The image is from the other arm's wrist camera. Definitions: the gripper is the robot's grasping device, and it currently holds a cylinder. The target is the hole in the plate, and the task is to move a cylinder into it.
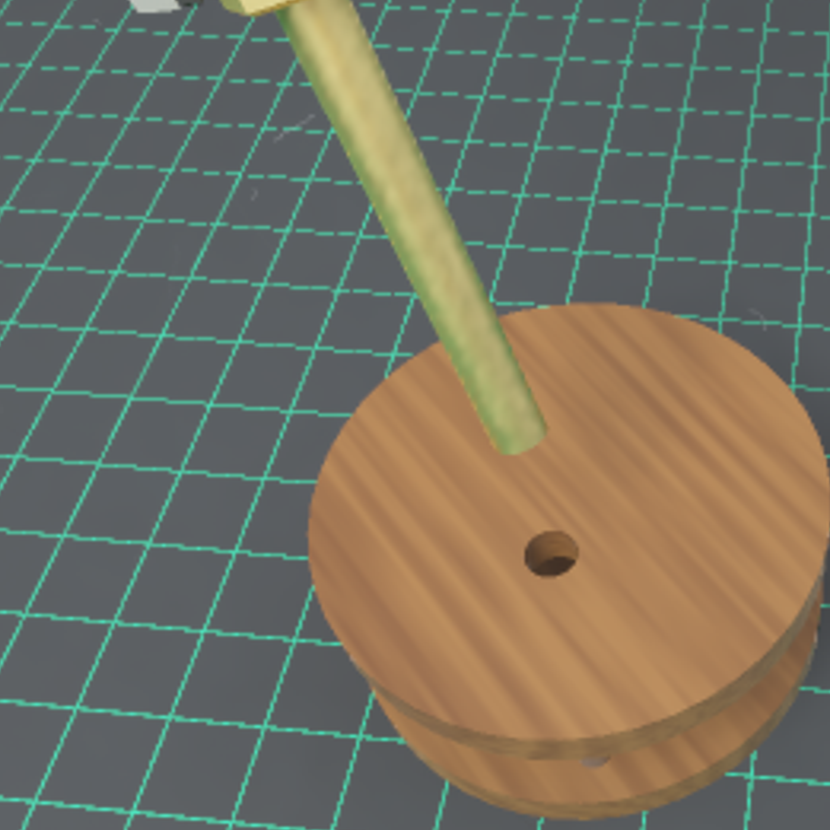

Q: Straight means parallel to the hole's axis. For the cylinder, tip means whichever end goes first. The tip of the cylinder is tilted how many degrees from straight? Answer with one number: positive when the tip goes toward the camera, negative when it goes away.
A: +22°

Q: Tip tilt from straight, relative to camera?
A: 22° toward the camera.

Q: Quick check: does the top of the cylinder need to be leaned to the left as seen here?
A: No.
